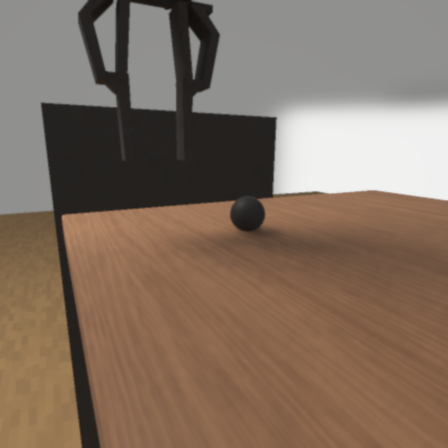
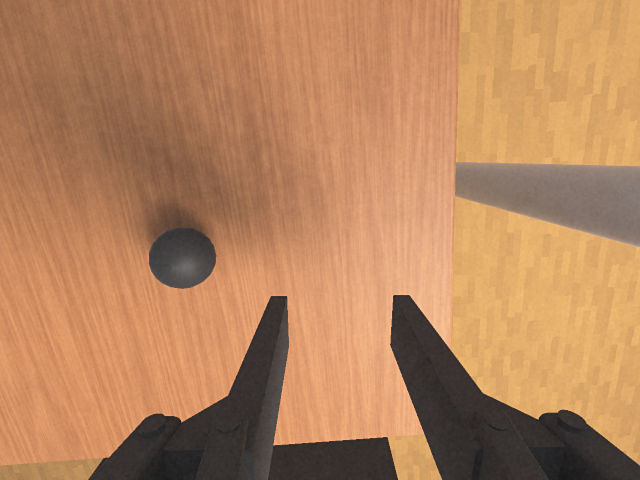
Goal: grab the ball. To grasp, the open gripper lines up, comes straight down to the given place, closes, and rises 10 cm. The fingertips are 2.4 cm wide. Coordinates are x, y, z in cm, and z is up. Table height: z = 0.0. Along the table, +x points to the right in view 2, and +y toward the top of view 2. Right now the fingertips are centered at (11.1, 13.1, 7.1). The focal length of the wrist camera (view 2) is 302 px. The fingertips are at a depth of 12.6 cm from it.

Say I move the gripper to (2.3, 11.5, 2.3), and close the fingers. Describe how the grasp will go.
A finger catches its edge, and pushes it aside.

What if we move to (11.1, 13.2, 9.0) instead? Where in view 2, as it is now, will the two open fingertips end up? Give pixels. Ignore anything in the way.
(282, 348) and (404, 347)

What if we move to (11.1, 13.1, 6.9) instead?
(288, 320) and (391, 319)

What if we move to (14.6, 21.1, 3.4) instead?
(367, 126) and (459, 126)

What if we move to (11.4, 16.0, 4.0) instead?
(298, 237) and (386, 236)

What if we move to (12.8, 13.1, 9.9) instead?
(333, 368) and (465, 367)

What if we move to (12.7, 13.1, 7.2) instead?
(327, 323) and (432, 322)

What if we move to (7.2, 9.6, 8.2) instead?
(192, 415) and (298, 414)

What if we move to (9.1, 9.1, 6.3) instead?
(251, 388) and (341, 388)
